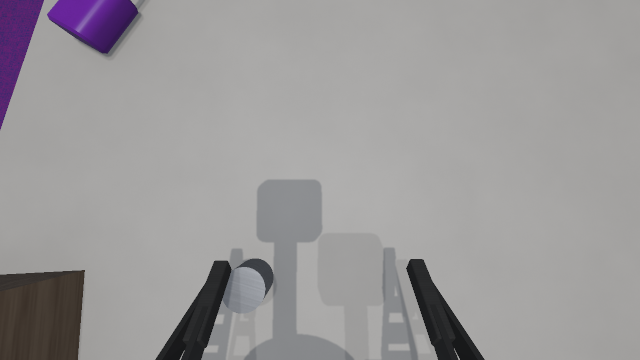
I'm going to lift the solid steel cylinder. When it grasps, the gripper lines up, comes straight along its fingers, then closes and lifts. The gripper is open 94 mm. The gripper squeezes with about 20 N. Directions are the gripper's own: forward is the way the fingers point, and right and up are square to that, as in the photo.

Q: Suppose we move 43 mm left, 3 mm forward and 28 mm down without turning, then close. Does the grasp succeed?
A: Yes.
